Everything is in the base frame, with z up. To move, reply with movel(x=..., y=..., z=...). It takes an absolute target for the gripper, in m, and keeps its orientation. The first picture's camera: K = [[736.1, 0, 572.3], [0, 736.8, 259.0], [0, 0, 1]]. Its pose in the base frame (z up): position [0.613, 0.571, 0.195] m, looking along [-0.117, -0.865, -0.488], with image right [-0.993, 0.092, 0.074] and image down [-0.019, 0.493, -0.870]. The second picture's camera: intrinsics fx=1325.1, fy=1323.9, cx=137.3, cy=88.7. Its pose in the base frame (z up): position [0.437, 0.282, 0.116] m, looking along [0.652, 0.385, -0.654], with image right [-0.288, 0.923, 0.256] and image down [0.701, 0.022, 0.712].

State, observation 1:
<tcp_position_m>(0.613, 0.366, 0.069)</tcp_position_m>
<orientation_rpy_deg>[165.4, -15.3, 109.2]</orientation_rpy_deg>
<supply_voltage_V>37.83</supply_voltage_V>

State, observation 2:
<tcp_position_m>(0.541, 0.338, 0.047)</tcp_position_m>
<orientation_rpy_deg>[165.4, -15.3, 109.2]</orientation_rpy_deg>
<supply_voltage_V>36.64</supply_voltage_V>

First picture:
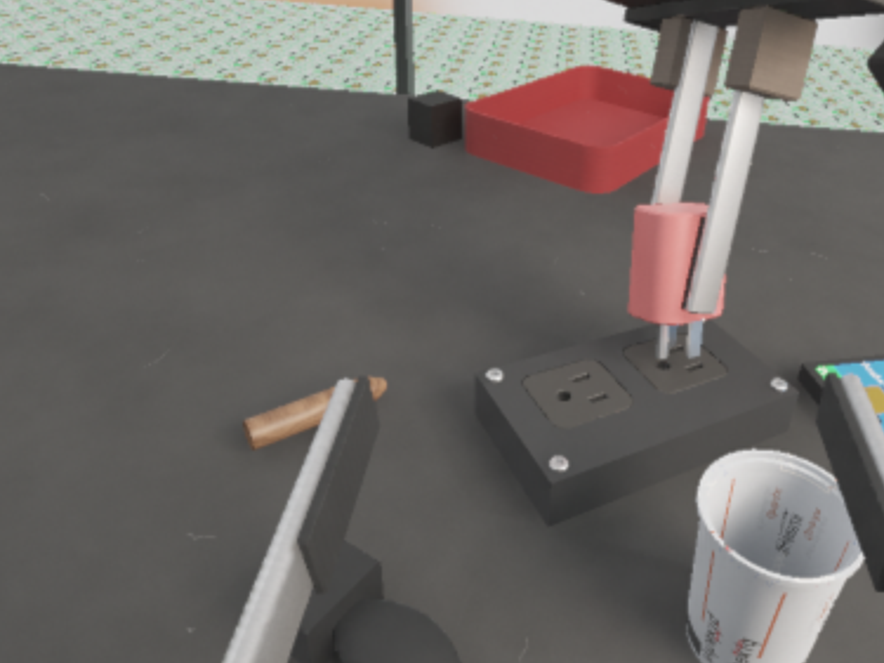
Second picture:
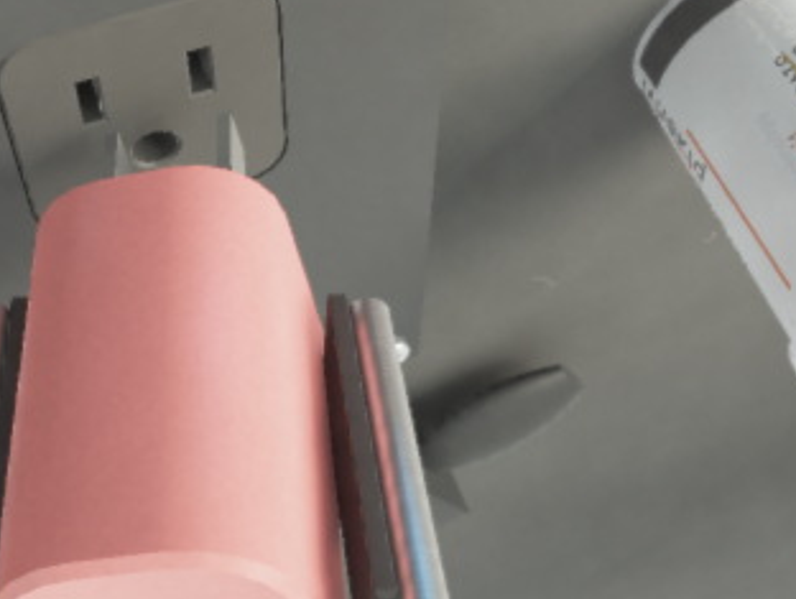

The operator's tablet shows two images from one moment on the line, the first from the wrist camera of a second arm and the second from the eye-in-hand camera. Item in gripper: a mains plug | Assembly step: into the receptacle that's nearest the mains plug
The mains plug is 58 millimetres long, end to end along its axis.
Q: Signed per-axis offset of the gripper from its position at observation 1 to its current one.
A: (-0.072, -0.028, -0.022)
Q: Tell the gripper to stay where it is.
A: movel(x=0.541, y=0.338, z=0.047)
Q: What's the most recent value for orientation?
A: [165.4, -15.3, 109.2]
